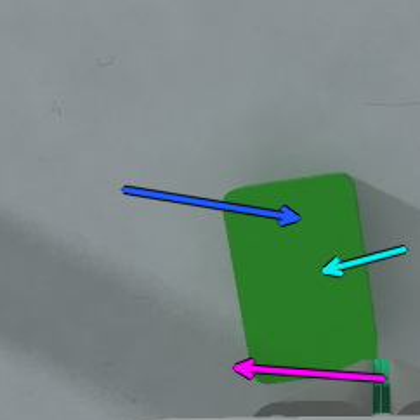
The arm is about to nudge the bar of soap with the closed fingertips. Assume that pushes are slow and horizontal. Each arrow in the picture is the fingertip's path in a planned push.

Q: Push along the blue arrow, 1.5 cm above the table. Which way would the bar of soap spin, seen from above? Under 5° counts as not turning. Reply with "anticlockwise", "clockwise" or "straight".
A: clockwise
